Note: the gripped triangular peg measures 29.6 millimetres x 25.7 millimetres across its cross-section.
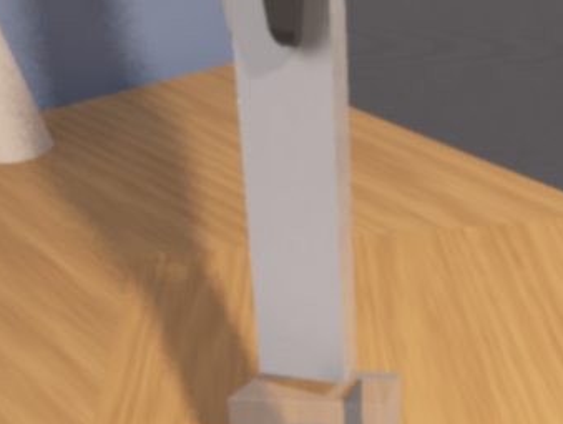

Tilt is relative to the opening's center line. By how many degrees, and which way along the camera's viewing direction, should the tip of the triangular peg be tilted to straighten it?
4° away from the camera
